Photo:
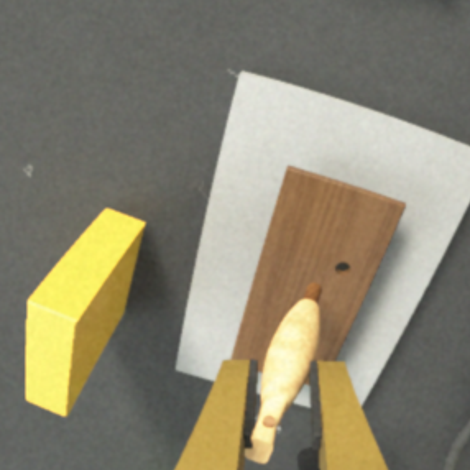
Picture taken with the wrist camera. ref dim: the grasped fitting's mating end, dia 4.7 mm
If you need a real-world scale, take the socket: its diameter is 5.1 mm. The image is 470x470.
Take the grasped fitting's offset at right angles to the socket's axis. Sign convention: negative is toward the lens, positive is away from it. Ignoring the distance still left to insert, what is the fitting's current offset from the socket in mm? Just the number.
2.5

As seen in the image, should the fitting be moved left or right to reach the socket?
Right

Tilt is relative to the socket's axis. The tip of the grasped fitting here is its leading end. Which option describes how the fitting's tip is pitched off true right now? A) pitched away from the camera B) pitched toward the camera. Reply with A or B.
B

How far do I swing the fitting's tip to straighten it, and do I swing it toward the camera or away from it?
5°, away from the camera

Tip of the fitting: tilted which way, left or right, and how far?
9° to the right
